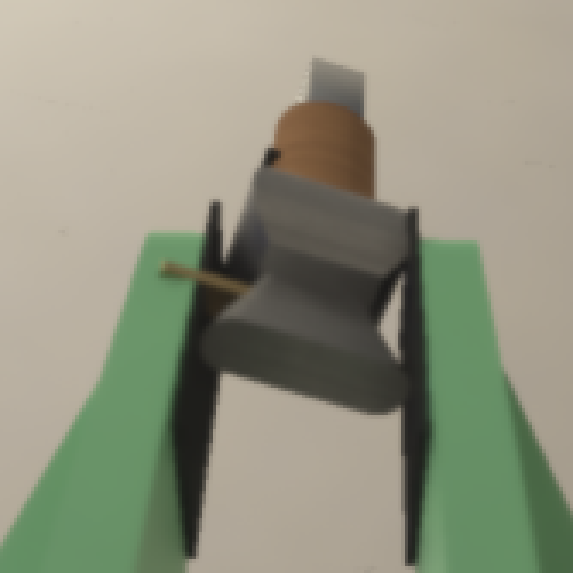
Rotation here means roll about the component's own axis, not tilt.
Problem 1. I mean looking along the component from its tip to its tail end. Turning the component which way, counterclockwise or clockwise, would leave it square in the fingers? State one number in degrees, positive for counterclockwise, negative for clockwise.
-17.4

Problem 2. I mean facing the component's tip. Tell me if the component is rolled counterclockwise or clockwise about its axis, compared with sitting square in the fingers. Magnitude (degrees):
Counterclockwise, 17.4°
